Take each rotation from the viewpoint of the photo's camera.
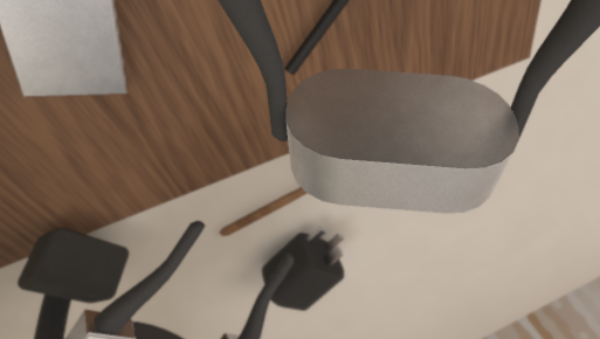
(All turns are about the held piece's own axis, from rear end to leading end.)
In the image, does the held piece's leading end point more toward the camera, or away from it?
away
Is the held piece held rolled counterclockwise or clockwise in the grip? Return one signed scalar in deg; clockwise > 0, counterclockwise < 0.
4
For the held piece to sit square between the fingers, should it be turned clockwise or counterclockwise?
counterclockwise
